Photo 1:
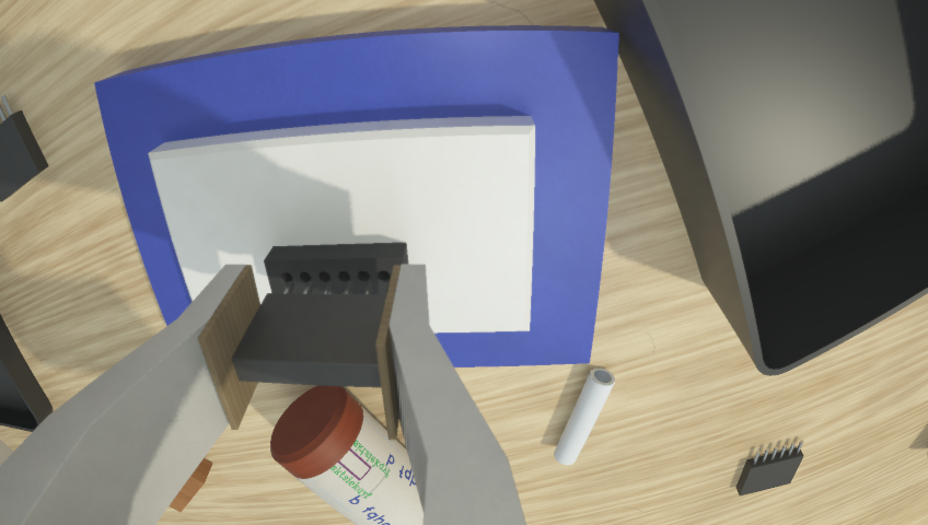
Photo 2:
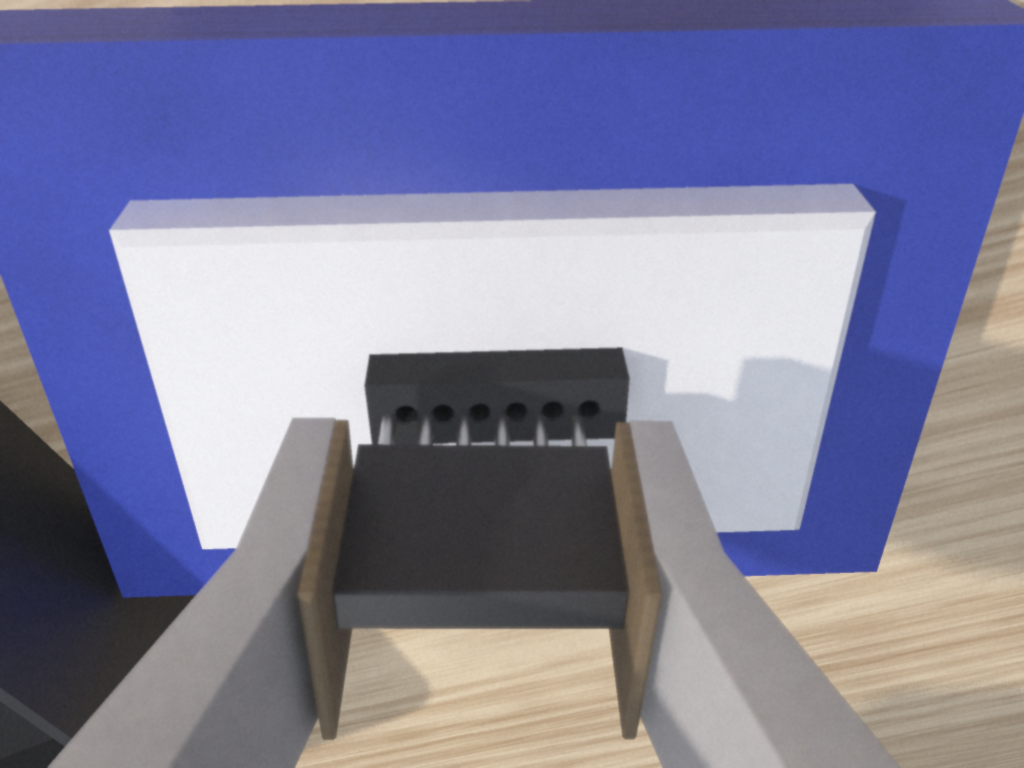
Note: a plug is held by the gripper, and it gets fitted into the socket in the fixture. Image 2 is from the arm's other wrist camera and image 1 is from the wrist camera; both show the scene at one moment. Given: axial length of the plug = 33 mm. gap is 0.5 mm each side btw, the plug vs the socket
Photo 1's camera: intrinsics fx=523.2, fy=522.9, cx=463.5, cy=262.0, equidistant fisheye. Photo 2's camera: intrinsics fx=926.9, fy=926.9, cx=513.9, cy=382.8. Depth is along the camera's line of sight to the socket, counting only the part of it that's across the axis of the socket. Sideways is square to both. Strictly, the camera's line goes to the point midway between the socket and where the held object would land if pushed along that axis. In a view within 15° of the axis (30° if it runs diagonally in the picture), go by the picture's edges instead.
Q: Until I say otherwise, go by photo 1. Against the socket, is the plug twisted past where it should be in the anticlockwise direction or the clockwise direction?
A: clockwise
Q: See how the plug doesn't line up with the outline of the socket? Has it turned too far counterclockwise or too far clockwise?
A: clockwise
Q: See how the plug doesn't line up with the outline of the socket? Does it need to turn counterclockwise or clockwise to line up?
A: counterclockwise
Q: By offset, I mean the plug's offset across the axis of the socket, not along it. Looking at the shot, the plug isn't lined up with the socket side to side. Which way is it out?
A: Right
